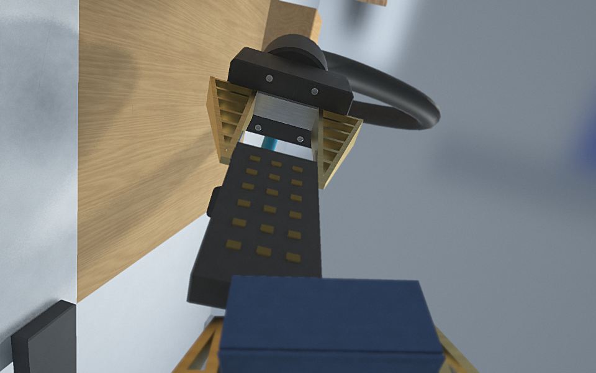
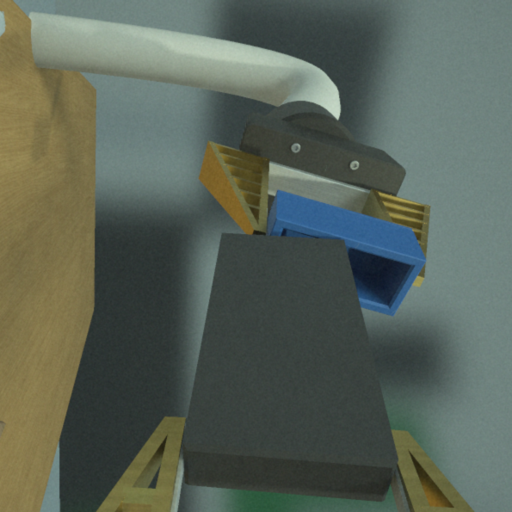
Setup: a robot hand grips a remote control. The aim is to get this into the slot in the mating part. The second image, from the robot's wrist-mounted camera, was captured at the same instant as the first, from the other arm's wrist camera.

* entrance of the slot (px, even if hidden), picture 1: x=322, y=304
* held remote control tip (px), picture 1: x=253, y=303
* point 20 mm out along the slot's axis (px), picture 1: x=319, y=259
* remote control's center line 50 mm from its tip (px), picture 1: x=268, y=209
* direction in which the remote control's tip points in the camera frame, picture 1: [-0.02, 0.58, -0.81]
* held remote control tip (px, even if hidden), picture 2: x=280, y=251
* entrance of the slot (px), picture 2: x=337, y=270
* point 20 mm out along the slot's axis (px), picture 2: x=343, y=302
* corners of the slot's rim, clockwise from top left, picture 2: x=283, y=229, x=412, y=266, x=388, y=307, x=266, y=273
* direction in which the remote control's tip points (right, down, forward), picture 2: [0.08, -0.54, 0.84]
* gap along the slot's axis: 0.7 mm
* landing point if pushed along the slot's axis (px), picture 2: x=280, y=250
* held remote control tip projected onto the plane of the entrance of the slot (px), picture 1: x=253, y=305
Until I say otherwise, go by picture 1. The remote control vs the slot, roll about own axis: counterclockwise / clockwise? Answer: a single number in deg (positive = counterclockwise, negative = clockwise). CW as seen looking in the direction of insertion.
14
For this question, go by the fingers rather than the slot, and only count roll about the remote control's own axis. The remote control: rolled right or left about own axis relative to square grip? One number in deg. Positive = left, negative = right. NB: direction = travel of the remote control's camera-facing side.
0
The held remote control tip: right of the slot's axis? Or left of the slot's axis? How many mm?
left, 22.7 mm
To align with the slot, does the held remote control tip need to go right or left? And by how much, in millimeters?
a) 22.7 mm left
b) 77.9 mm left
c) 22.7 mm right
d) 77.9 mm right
c
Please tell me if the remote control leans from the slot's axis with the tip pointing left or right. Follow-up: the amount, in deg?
left, 1 deg
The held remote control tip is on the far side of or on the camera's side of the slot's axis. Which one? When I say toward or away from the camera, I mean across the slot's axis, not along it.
far side
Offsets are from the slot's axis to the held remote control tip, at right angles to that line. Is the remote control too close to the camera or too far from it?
Too far
